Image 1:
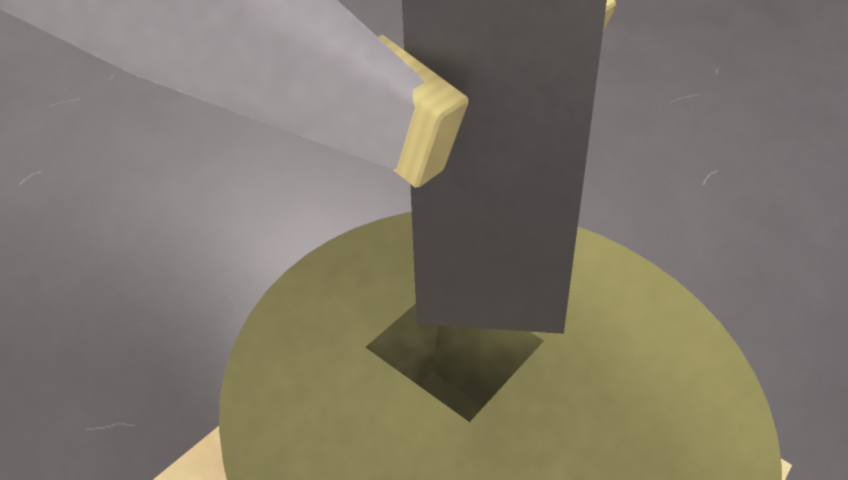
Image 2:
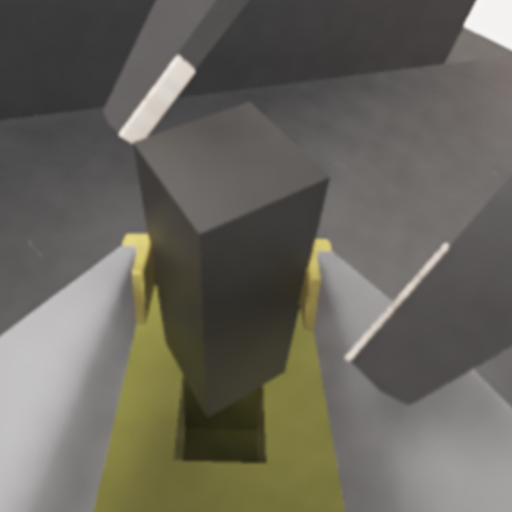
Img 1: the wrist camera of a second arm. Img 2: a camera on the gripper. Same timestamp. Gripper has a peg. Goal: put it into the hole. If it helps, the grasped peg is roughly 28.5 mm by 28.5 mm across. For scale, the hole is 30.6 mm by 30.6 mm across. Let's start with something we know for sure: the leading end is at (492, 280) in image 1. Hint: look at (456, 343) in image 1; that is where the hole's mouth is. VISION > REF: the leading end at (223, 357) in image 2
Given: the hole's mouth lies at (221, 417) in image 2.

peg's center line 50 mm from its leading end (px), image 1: (502, 55)
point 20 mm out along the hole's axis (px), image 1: (465, 286)
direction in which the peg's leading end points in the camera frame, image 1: [0.03, 0.78, 0.62]
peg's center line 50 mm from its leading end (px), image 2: (225, 265)
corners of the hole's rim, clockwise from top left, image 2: (181, 376), (262, 379), (266, 463), (173, 460)
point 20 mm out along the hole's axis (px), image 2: (221, 386)
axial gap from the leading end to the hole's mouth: 26.8 mm
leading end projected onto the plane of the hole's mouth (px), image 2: (222, 400)
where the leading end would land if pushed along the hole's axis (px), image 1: (477, 359)
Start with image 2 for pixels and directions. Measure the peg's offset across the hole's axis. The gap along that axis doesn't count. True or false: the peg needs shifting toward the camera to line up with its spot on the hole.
True
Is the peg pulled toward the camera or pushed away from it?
pushed
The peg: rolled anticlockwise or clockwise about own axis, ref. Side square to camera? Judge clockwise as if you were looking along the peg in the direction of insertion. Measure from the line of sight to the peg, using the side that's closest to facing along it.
anticlockwise
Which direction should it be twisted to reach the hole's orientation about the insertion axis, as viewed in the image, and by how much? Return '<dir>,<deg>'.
clockwise,32
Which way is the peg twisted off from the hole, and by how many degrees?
Counterclockwise, 32°
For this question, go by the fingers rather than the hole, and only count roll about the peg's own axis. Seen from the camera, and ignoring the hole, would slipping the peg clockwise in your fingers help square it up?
Yes
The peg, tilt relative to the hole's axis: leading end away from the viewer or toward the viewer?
away
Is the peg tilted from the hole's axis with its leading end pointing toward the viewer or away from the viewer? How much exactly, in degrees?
away, 8°
